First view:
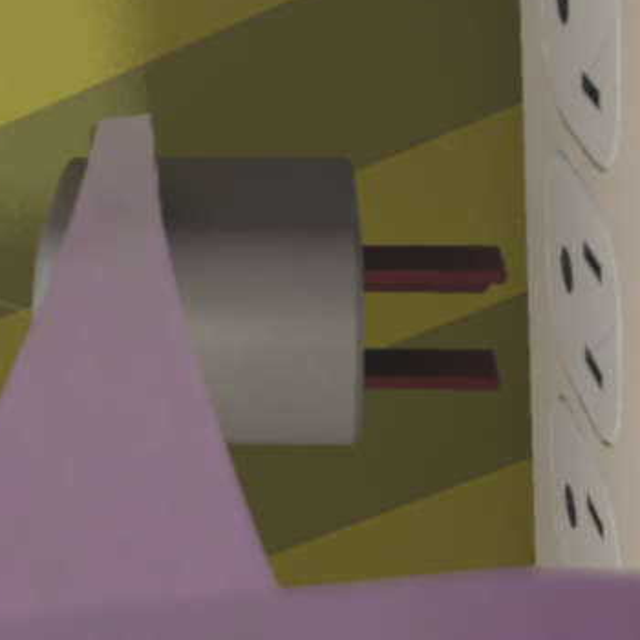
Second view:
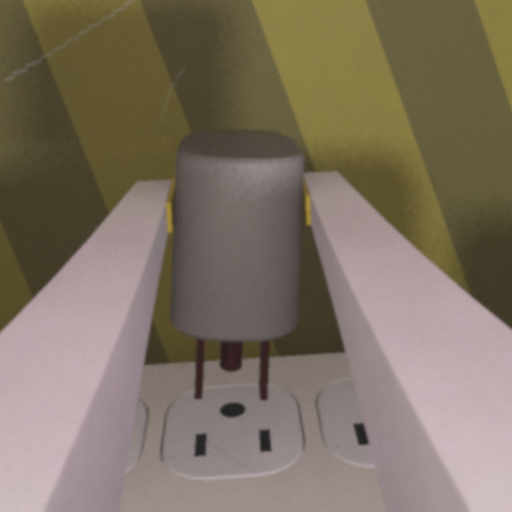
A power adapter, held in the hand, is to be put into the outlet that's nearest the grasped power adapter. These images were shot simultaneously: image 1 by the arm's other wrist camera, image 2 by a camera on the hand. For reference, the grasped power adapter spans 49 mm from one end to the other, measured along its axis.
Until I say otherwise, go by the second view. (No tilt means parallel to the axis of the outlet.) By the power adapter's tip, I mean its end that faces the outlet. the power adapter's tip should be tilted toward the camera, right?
no
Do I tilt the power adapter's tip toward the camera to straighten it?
No.
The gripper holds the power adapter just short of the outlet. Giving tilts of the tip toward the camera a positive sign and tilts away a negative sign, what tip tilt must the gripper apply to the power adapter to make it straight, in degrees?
-5°
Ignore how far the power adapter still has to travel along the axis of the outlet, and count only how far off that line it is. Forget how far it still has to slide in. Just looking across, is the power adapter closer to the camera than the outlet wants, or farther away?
farther away
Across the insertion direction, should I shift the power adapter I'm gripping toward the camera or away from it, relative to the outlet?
I should shift it toward the camera.
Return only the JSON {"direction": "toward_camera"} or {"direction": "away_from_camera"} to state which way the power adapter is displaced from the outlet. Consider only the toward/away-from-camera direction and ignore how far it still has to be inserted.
{"direction": "away_from_camera"}
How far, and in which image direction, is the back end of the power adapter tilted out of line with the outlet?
5° to the right
